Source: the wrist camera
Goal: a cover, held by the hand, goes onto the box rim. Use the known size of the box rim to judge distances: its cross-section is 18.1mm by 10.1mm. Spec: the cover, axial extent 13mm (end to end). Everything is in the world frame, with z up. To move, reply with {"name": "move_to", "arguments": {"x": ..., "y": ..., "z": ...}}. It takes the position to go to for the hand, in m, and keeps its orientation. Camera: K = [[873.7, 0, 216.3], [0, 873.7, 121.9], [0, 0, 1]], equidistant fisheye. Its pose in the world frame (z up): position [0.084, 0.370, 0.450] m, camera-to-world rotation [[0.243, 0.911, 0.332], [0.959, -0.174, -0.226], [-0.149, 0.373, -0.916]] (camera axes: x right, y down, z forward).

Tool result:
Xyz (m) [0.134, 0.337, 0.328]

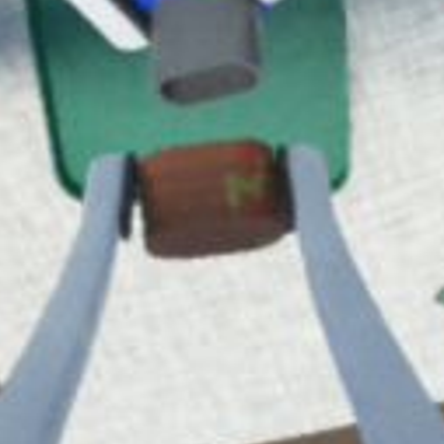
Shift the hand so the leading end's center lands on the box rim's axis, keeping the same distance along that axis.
{"name": "move_to", "arguments": {"x": 0.130, "y": 0.339, "z": 0.331}}
